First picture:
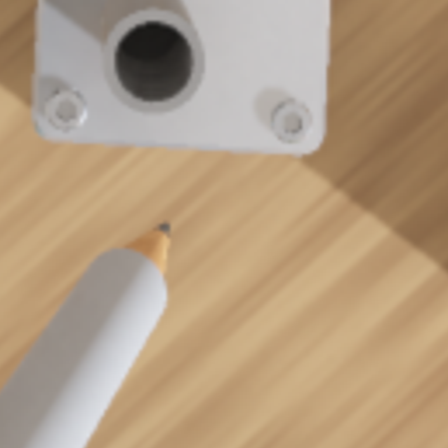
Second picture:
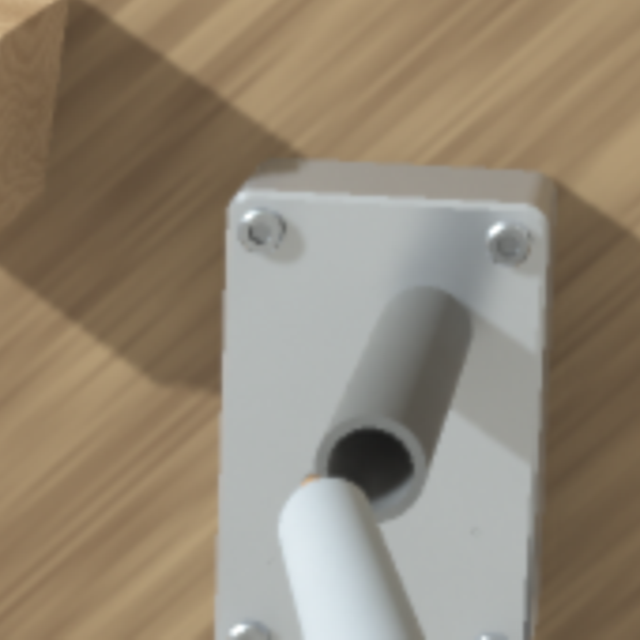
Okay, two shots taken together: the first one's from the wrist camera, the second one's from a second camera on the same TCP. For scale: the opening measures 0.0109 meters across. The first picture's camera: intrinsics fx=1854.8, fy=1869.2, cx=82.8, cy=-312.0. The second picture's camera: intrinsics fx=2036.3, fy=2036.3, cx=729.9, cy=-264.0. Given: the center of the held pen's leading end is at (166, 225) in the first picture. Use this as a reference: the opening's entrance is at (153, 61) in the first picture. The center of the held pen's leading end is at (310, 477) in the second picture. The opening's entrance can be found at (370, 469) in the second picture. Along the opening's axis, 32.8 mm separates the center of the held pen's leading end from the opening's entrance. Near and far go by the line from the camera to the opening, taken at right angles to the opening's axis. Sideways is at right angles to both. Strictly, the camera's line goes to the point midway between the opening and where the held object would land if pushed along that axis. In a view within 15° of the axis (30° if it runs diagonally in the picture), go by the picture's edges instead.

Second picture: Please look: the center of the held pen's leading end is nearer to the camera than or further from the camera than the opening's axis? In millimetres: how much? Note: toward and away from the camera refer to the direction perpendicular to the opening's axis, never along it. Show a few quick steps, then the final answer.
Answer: Leading end at (310, 477), opening at (370, 469)
Gap along the axis ≈ 32.8 mm
Pushed straight in, it lands at (365, 357)
Its miss has a component of 101.8 px nearer to the camera
Scale that way ≈ 7.77 px/mm
Offset = 101.8 / 7.77 = 13.1 mm
=> Nearer, 13.1 mm

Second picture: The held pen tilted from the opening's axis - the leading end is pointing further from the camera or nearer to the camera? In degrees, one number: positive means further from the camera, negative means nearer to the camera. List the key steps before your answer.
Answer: Leading end at (310, 477)
30 mm back along its center line: (338, 563)
If it were straight, that would be at (244, 623)
The difference has a component of 81.2 px nearer to the camera
At about 10.25 px/mm, that's 81.2 / 10.25 = 7.9 mm
Its tail end leans asin(7.9 / 30) = 15° that way, so its leading end points further from the camera
=> 15

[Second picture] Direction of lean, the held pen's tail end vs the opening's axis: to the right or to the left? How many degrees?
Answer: Right, 11°
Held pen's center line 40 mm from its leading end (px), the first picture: (63, 384)
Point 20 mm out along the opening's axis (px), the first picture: (158, 84)
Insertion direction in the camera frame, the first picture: [0.01, 0.06, 1.00]
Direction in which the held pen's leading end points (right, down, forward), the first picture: [0.29, -0.11, 0.95]
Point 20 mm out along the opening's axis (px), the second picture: (339, 547)
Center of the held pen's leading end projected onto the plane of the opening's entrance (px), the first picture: (157, 169)
